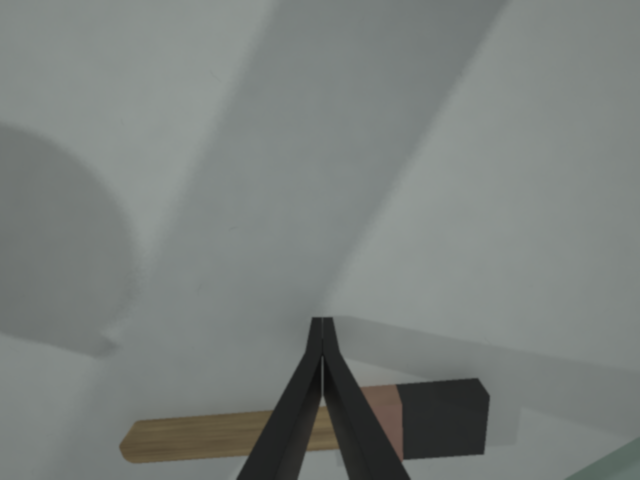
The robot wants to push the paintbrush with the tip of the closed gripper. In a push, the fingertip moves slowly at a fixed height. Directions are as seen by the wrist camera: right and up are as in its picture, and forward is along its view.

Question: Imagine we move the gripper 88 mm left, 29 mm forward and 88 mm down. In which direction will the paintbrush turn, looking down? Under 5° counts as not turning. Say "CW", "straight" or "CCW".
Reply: CCW

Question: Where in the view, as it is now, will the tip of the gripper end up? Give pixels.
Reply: [176, 466]
